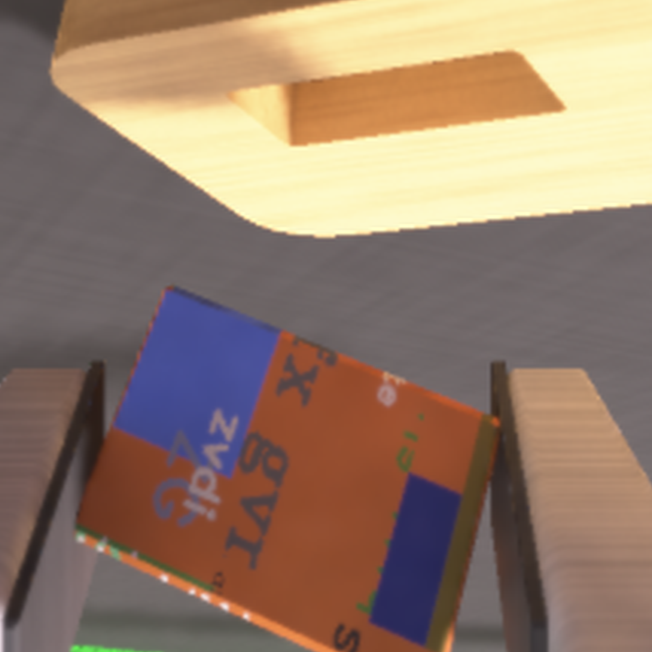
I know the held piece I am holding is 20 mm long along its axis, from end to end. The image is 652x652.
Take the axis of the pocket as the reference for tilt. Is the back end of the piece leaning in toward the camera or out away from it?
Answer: away
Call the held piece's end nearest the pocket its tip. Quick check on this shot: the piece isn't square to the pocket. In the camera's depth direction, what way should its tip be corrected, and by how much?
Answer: Away from the camera, 7°
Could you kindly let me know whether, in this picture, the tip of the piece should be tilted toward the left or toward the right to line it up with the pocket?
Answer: The tip should be tilted toward the left.
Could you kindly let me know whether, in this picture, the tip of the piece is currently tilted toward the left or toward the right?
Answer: The tip is tilted toward the right.
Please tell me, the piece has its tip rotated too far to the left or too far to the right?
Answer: Too far to the right.
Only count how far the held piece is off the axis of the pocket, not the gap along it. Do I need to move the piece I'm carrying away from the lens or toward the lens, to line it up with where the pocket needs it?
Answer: I need to move it toward the lens.
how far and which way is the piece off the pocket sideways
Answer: 5.2 mm left
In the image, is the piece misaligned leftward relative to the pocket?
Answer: Yes
